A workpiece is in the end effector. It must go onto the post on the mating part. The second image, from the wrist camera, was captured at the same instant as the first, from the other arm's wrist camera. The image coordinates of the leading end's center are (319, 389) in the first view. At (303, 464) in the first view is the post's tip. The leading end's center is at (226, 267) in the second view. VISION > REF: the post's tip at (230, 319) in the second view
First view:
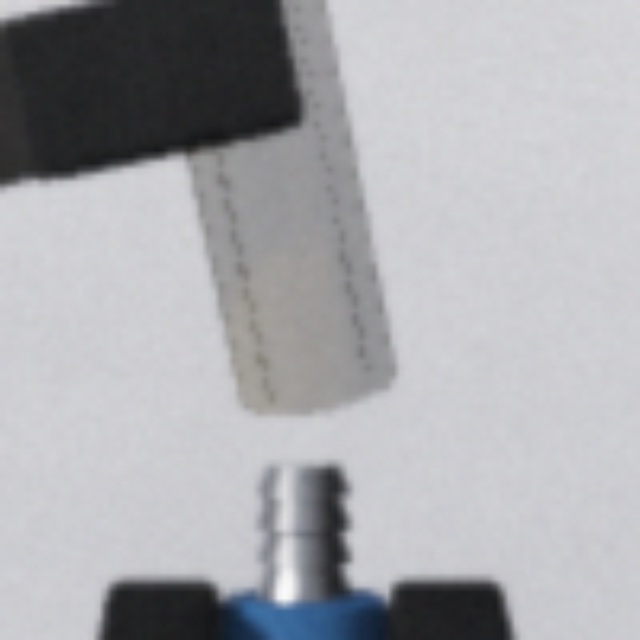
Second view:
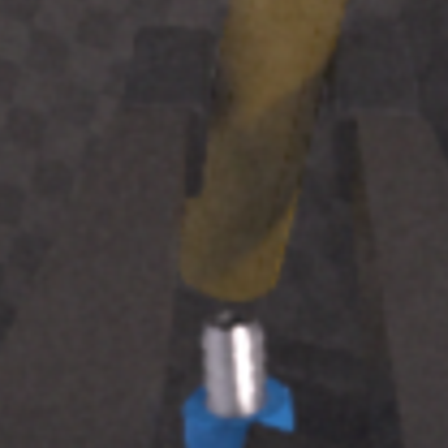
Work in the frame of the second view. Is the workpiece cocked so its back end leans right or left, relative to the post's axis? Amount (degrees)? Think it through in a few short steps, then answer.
Leading end at (226, 267)
30 mm back along its center line: (267, 89)
If it were straight, that would be at (210, 69)
The difference has a component of 54.3 px right
At about 7.05 px/mm, that's 54.3 / 7.05 = 7.7 mm
Its back end leans asin(7.7 / 30) = 15° that way, so its leading end points left
Answer: right, 15 degrees
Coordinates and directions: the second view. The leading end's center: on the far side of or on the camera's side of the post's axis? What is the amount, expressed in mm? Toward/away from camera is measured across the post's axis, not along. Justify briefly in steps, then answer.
The second view: leading end at (226, 267), post at (230, 319)
The first view: leading end at (319, 389), post at (303, 464)
Let g be the gap along the axis, d the offset away from the second view's camera, and s the offset to the right in the second view
s ≈ -0.1 mm
In the second view it looks 7.1 mm out along the axis: 0.9 g + 0.43 d = 7.1
In the first view it looks 1.6 mm across the axis (right is positive): 0.99 d + 0.13 s = 1.6
Solving: g = 7.1 mm, d = 1.6 mm
Answer: far side, 1.6 mm
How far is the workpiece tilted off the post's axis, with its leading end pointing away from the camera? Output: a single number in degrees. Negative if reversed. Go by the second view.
13
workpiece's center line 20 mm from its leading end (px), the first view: (277, 187)
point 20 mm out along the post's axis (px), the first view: (301, 254)
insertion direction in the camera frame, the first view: [0.01, 1.00, 0.00]
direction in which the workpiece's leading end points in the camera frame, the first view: [0.19, 0.94, 0.29]
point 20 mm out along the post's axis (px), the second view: (220, 187)
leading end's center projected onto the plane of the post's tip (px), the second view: (229, 314)
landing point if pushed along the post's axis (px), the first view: (320, 463)
